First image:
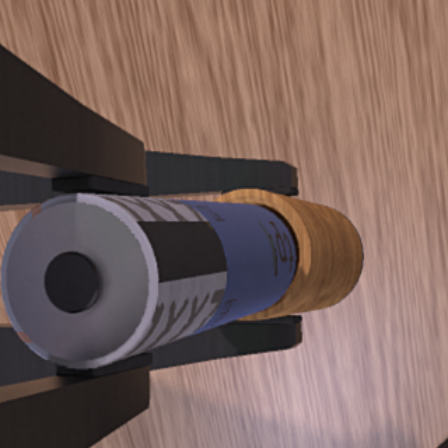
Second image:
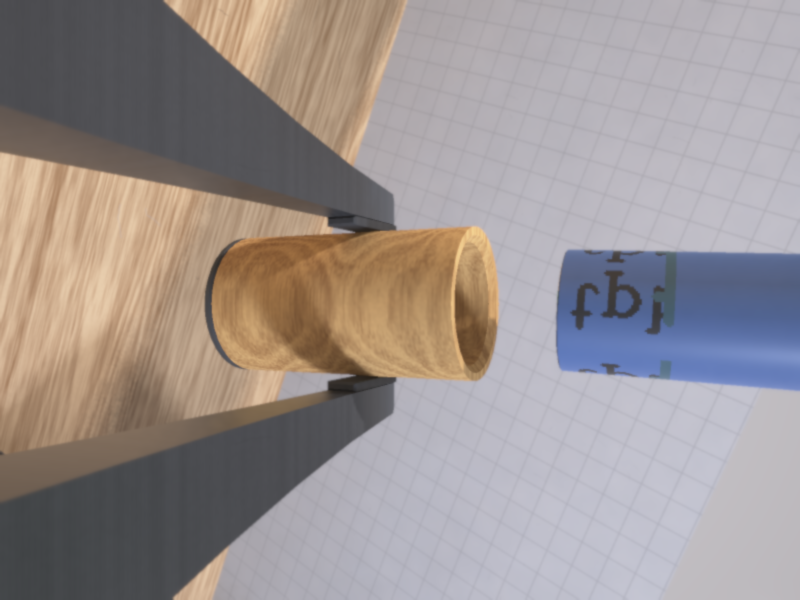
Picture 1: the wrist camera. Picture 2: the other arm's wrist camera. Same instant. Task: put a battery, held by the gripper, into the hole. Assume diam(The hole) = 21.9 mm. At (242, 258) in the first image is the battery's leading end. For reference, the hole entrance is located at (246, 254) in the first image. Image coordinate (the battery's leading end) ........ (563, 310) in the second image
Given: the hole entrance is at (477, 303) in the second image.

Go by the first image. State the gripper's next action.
Tilt the battery's rear end 2.6 degrees toward the top of the picture and 3.2 degrees further from the camera, pivoting on its tip. Move the battery 0.8 mm toward the top of the picture and 4.1 mm further from the camera. Then slide it straight in.
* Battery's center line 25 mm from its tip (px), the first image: (199, 264)
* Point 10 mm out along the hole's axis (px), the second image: (533, 303)
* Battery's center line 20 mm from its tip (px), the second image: (690, 316)
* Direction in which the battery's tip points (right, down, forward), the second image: [-0.93, -0.05, 0.37]
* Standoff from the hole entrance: 14.3 mm
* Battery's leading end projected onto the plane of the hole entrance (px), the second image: (484, 309)
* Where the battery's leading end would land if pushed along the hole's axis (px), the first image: (265, 259)
